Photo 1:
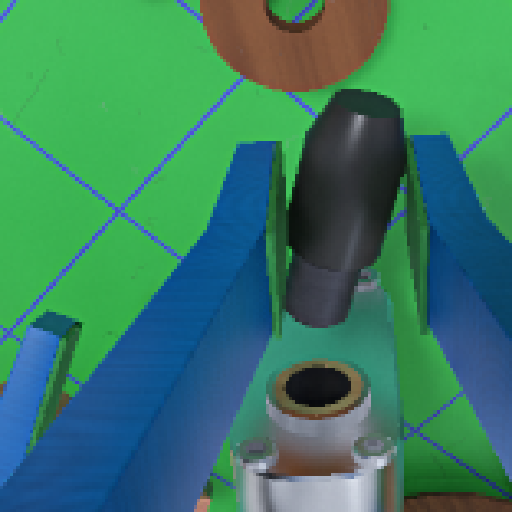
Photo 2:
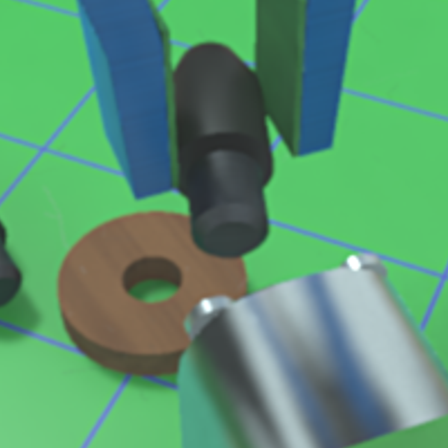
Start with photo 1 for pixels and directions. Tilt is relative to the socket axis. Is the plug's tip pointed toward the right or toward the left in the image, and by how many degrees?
Toward the left, 15°
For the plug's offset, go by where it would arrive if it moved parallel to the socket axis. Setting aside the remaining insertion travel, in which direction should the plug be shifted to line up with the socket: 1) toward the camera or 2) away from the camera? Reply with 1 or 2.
2
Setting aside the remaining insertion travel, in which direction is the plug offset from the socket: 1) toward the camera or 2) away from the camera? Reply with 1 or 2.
1
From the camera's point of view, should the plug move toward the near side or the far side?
Toward the far side.
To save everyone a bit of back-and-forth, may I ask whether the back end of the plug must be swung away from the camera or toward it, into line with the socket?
Away
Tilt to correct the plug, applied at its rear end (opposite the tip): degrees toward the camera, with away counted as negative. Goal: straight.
-2°
